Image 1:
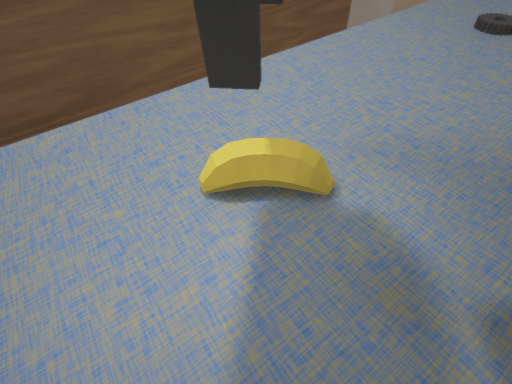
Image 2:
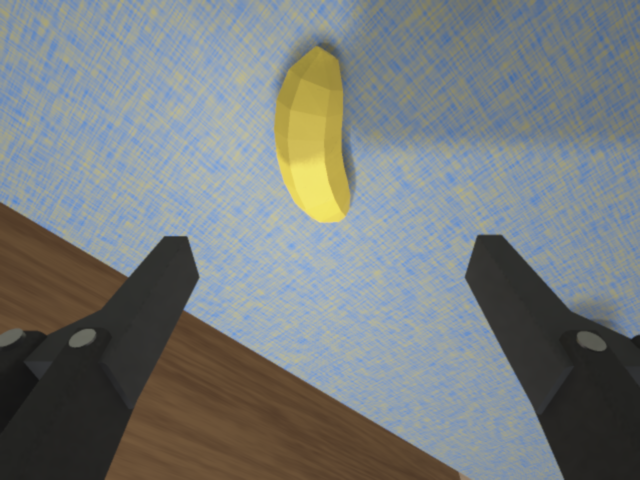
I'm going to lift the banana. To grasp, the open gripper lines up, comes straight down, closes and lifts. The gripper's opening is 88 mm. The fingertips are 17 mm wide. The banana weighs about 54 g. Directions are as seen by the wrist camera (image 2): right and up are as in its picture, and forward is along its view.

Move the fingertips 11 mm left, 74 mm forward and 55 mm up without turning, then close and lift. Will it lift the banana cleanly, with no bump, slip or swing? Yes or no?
Yes

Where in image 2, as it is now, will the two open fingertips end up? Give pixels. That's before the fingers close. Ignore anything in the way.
(226, 150) and (387, 148)

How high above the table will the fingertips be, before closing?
12 mm
